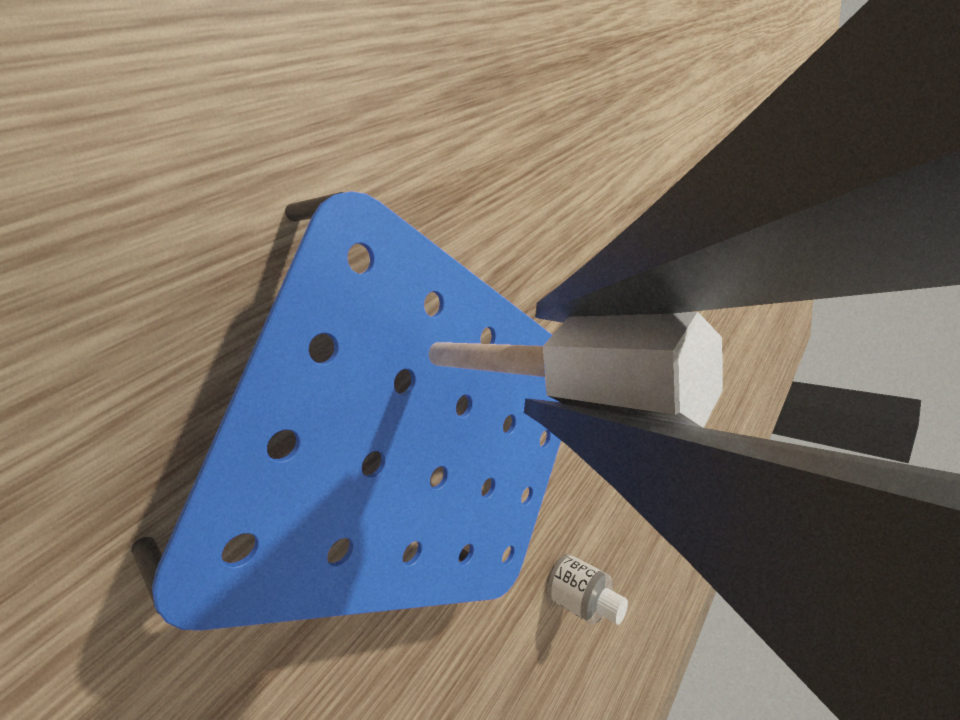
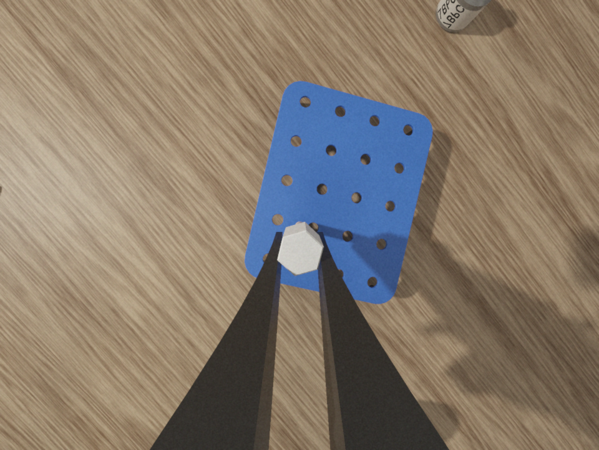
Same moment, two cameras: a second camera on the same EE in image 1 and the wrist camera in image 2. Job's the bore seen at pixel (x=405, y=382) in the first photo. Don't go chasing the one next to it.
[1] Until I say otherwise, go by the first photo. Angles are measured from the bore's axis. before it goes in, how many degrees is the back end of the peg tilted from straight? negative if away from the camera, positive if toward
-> +7°
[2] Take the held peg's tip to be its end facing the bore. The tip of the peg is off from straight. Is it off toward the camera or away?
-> away
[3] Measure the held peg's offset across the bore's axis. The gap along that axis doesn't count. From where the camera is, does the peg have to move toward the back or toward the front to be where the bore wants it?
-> front
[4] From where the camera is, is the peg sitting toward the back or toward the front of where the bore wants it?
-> back
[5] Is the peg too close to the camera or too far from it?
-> Too far
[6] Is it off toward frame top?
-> Yes
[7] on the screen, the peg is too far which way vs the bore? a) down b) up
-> b
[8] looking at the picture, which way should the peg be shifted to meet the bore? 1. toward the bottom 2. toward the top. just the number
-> 1
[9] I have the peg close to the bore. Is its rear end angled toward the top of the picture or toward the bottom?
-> Top
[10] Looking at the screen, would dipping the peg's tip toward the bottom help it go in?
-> No
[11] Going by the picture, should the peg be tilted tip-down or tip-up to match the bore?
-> tip-up
